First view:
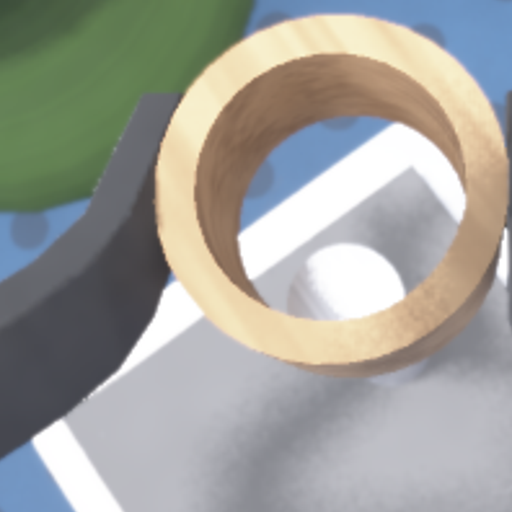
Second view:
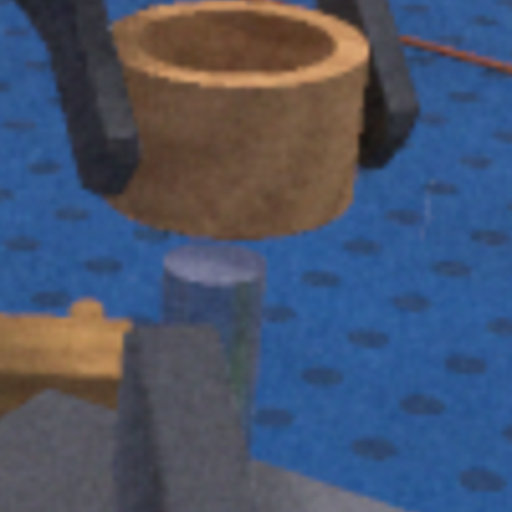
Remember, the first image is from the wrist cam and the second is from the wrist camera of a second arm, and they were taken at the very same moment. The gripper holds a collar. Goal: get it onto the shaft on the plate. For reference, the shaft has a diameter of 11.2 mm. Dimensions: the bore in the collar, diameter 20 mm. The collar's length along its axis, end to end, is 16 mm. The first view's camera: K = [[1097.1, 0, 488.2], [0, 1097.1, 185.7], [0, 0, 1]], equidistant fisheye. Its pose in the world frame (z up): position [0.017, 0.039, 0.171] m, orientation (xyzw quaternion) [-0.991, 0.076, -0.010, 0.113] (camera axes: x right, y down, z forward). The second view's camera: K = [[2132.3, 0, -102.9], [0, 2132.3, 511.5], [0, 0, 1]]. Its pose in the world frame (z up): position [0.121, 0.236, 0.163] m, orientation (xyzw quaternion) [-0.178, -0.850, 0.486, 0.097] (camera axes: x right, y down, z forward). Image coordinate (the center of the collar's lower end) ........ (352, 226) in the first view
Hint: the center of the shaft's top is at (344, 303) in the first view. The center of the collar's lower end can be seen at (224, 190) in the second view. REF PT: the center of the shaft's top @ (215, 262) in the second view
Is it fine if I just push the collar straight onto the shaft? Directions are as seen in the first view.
No. Move the collar 5.4 mm down in the image. Then guide it straight on.
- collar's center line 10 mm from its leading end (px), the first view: (338, 201)
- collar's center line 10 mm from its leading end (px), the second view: (231, 97)
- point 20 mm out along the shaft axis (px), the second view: (228, 84)
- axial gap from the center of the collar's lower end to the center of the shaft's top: 10.7 mm
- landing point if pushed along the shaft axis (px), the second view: (217, 284)
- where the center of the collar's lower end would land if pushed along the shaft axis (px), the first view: (365, 247)
